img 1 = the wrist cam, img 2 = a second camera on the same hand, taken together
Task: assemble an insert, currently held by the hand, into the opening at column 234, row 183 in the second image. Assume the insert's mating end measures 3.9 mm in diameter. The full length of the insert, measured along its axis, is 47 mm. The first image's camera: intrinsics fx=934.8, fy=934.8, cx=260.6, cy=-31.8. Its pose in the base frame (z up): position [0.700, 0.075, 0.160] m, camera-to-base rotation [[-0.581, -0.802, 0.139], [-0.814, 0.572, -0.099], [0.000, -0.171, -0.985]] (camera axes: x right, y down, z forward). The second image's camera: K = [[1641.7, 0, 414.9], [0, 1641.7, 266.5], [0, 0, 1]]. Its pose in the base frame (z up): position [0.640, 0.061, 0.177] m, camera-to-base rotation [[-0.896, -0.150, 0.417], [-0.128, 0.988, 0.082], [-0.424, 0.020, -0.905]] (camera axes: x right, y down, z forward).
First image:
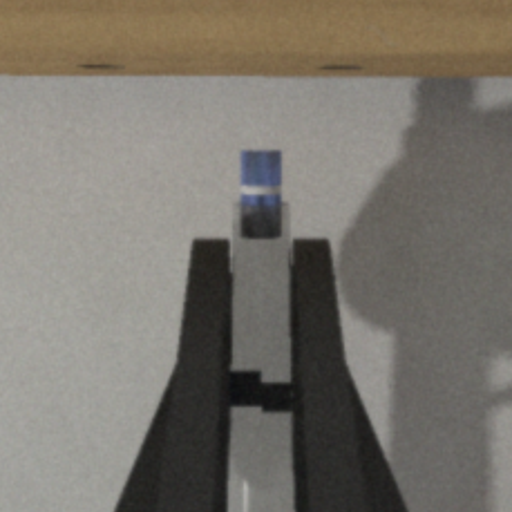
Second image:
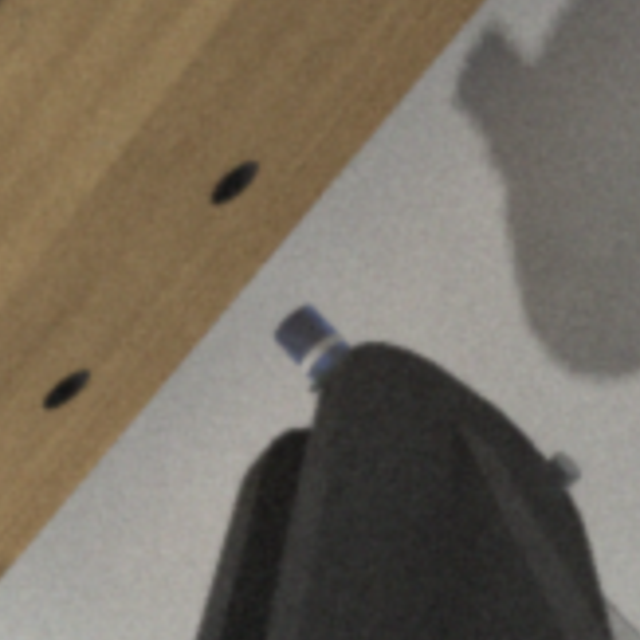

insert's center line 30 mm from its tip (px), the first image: (261, 489)
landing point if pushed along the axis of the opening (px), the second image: (231, 253)

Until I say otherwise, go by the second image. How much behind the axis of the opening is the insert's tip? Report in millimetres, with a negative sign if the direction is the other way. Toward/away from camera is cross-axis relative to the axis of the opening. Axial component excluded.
+9.7

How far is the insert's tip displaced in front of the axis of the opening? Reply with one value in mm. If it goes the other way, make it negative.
-9.7
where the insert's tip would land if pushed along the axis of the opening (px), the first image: (261, 72)
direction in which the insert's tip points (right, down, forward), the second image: [-0.67, -0.70, 0.26]

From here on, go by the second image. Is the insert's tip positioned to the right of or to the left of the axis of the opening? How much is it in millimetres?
left, 3.5 mm
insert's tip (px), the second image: (292, 321)
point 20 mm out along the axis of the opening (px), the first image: (344, 306)
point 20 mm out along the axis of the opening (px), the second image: (420, 388)
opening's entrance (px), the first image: (341, 67)

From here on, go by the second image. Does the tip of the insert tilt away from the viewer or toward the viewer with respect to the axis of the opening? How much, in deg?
toward, 2°
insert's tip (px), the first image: (261, 150)
